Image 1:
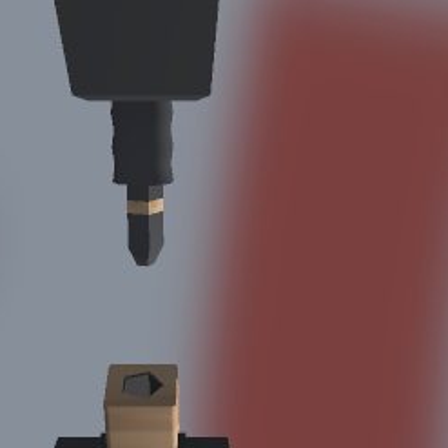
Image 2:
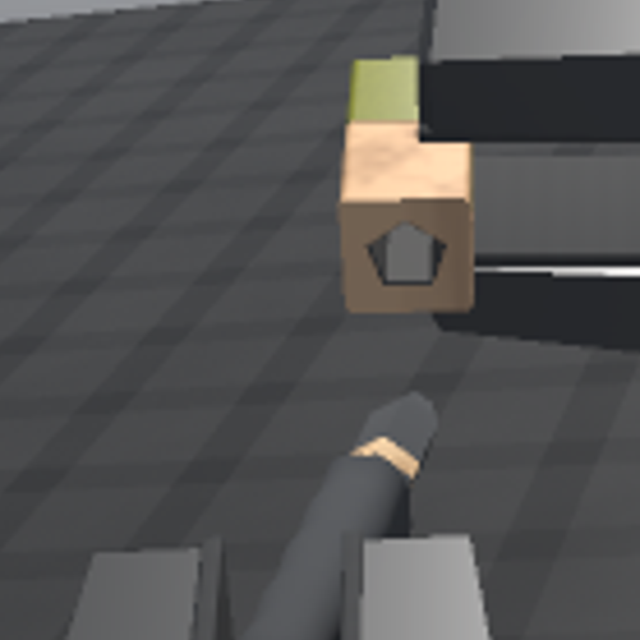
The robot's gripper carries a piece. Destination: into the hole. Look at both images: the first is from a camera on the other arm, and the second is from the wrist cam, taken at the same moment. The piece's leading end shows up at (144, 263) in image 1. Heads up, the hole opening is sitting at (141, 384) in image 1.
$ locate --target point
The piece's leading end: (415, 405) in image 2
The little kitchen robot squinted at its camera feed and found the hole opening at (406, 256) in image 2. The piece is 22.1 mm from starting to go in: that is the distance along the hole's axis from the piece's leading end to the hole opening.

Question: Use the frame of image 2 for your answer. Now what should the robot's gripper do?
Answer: Tilt the piece's back end 15 degrees to the right, pivoting on its tip. Move the piece 1.1 mm to the left and 1.5 mm away from the viewer. Then slide it straight in.
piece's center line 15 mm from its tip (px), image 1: (142, 154)
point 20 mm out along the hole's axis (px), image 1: (135, 272)
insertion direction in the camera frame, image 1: [0.00, 0.82, 0.57]
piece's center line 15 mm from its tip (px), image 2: (353, 534)
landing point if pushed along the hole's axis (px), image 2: (421, 241)
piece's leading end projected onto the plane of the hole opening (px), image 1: (150, 389)
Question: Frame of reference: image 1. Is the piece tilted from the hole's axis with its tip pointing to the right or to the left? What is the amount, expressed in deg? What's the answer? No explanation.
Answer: 1 degree left
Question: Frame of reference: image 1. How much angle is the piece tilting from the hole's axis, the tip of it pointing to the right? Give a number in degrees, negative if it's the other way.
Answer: -1
